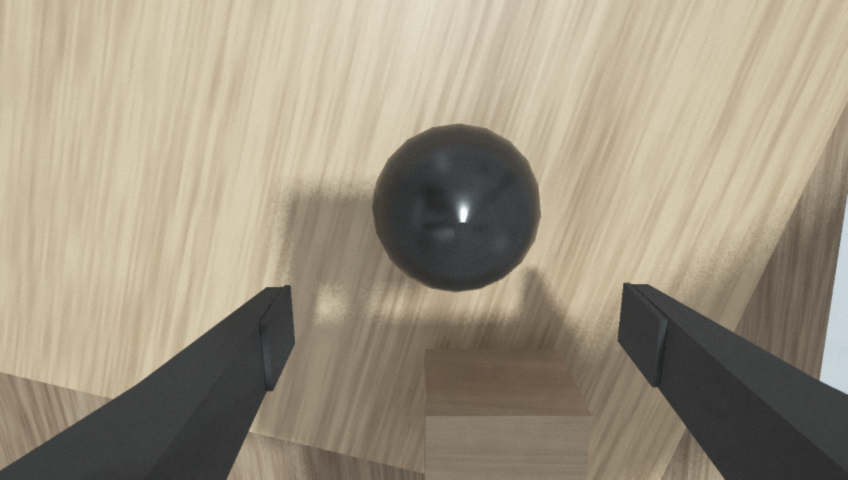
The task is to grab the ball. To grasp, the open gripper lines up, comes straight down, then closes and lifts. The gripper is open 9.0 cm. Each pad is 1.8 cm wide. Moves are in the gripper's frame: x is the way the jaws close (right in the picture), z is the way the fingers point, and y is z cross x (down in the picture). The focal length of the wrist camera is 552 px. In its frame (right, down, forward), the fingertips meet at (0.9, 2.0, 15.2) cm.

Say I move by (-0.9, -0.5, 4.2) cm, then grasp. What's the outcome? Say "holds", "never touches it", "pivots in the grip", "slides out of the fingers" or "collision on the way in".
slides out of the fingers

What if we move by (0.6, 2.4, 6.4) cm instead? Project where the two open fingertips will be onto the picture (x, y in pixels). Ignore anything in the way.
(348, 304) and (574, 302)

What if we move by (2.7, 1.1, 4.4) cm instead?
(398, 292) and (650, 290)
